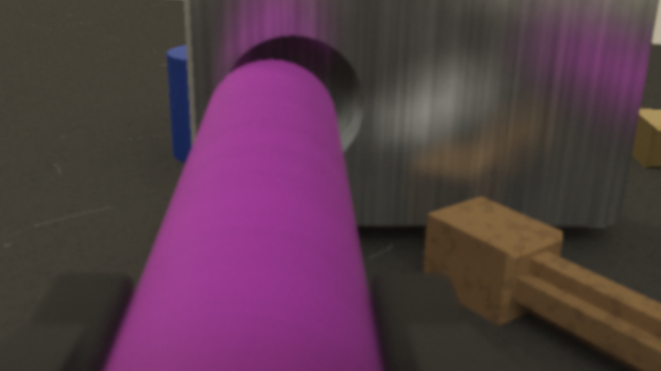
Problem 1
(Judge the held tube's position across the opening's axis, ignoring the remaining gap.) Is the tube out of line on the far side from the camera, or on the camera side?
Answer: On the far side from the camera, 1.4 mm.
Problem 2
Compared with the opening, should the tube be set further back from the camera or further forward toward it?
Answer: Further forward
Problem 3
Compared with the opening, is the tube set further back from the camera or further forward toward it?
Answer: Further back
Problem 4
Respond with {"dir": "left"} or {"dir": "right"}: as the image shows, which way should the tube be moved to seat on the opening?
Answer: {"dir": "right"}
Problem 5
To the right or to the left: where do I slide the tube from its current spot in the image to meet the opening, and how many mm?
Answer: To the right, 3.8 mm
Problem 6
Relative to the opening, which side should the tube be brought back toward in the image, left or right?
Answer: Right
